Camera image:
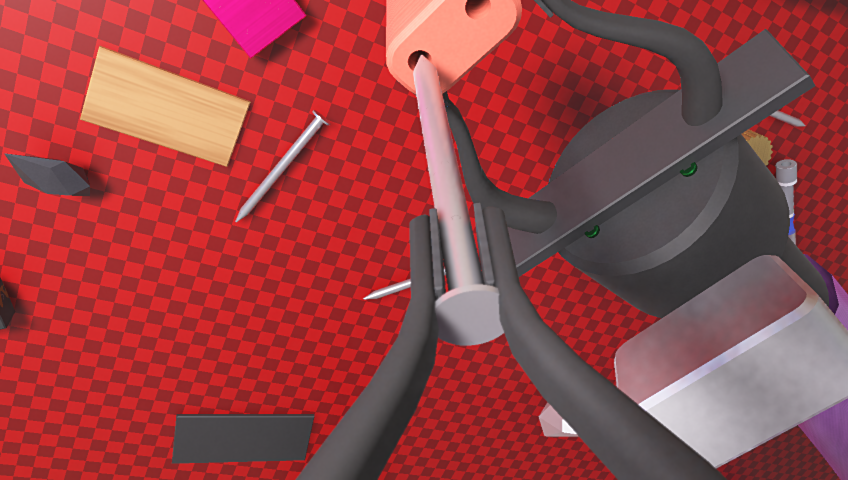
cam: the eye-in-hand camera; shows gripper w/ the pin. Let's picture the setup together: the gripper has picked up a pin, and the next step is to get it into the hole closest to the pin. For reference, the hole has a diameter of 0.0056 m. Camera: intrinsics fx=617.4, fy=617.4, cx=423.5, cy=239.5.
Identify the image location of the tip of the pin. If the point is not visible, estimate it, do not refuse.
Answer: (421, 56)

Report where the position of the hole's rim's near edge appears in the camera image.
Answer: (419, 50)

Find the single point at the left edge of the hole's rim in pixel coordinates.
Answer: (407, 62)

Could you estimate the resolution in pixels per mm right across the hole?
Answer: 4.4

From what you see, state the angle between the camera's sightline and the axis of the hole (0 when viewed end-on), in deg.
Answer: 28

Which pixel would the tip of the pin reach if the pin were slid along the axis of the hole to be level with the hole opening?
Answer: (421, 51)

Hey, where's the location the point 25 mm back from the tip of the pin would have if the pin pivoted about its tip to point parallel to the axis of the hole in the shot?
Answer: (427, 119)

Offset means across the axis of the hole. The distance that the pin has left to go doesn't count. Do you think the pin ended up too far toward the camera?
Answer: Yes

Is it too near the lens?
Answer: Yes

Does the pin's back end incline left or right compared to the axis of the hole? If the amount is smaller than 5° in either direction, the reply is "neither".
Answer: neither

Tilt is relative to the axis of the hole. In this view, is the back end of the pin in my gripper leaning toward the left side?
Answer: No
